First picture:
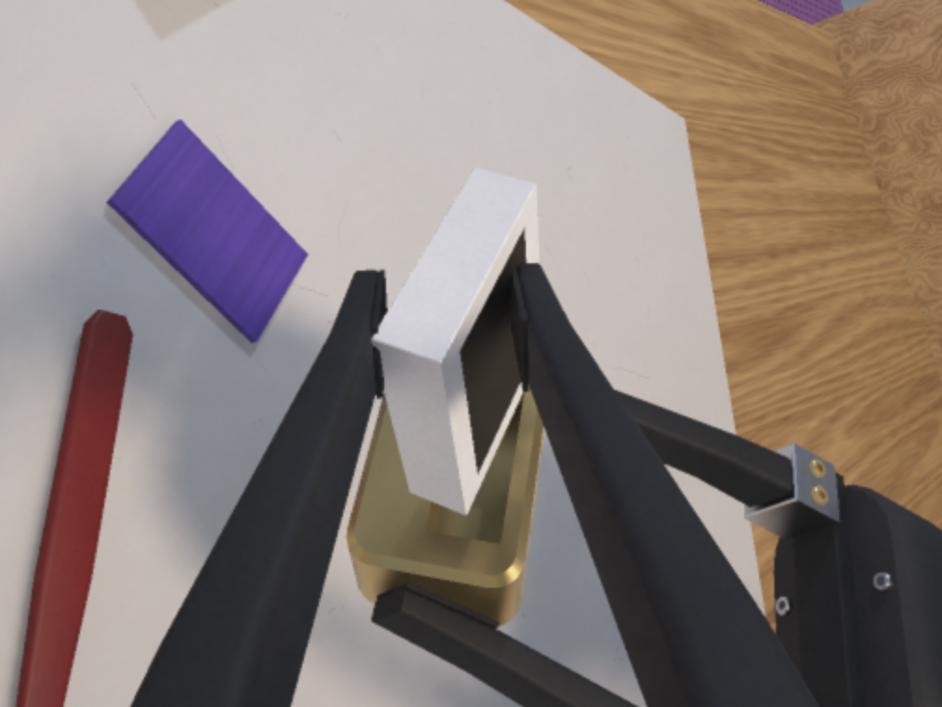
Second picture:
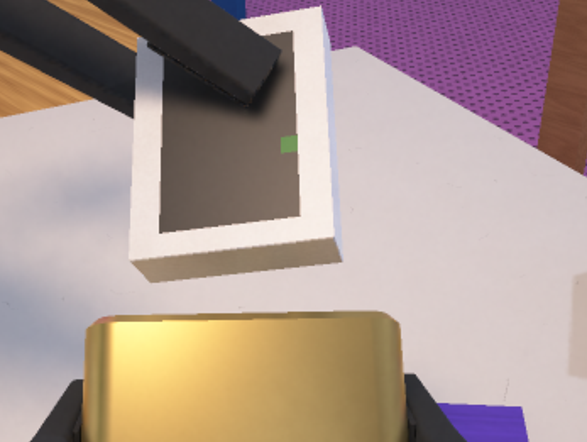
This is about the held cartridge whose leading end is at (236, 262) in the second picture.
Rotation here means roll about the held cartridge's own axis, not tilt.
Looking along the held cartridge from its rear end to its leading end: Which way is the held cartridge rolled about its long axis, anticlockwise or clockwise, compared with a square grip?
clockwise
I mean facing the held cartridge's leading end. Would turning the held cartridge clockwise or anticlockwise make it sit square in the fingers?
clockwise
